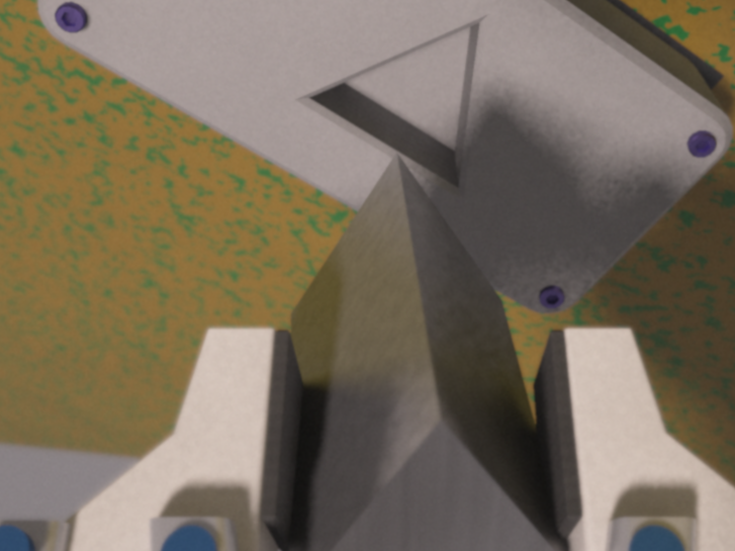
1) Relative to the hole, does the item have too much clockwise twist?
No.
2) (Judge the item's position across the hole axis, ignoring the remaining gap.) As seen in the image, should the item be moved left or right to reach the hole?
Right
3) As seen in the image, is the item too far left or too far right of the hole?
Too far left
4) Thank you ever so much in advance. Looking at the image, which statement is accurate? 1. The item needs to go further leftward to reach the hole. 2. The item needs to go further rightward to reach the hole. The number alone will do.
2
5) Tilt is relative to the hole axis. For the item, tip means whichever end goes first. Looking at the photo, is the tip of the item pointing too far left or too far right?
It's pointing too far left.
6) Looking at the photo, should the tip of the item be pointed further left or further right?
It should be pointed further right.
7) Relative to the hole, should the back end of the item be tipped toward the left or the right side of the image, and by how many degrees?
Toward the left side, 5.5 degrees
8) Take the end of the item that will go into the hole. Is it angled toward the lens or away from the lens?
Toward the lens
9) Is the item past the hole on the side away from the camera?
Yes
